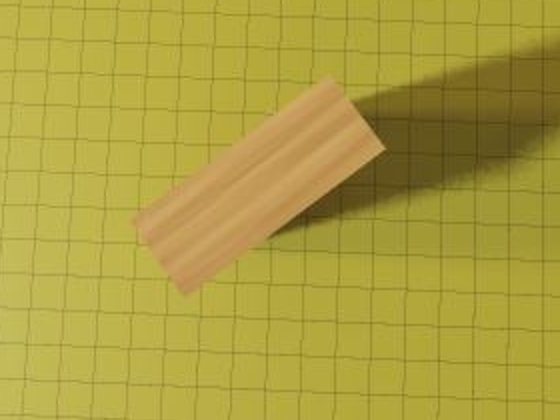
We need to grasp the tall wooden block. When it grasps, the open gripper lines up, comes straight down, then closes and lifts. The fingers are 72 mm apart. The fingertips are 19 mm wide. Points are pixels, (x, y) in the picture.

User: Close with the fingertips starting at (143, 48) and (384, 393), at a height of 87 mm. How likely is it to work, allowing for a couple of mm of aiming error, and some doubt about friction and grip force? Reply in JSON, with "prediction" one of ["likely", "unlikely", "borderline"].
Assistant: {"prediction": "borderline"}
